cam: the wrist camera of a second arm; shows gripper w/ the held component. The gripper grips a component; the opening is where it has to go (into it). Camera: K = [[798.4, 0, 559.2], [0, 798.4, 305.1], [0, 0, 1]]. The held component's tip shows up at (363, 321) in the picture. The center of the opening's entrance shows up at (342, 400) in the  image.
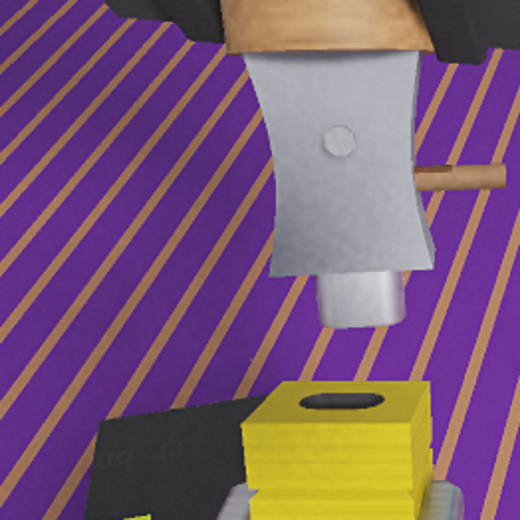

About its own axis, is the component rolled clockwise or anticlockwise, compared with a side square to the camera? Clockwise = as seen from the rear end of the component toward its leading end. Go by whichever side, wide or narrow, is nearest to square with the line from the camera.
Clockwise
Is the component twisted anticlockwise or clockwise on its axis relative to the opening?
Anticlockwise
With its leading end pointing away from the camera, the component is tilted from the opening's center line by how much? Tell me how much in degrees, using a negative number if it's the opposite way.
1
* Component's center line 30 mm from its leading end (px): (341, 78)
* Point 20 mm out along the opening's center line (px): (331, 250)
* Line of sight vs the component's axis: 74°
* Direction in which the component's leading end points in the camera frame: [0.02, 0.96, 0.26]
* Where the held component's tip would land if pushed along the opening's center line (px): (368, 399)
